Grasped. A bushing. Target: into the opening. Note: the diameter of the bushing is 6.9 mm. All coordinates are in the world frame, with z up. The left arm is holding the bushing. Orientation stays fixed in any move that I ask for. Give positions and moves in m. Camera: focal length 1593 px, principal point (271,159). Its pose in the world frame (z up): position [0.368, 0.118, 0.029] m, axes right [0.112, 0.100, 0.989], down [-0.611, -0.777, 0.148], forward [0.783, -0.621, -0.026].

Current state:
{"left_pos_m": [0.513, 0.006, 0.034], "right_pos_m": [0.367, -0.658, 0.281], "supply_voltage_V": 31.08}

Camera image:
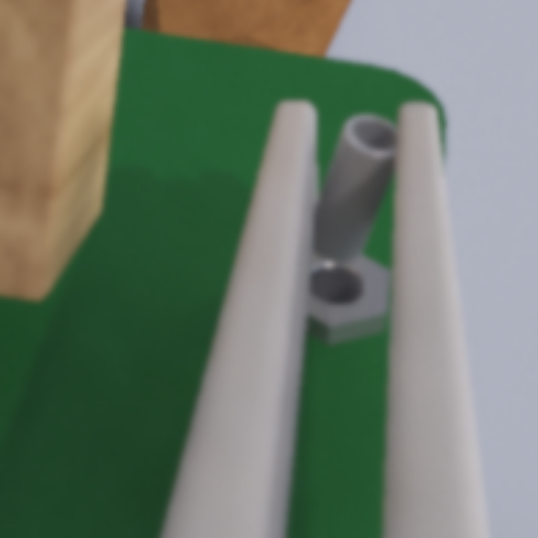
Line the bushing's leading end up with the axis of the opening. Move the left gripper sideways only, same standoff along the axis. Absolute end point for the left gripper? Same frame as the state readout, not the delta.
[0.524, 0.006, 0.035]
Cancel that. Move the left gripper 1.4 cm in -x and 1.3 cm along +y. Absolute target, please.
[0.499, 0.019, 0.034]
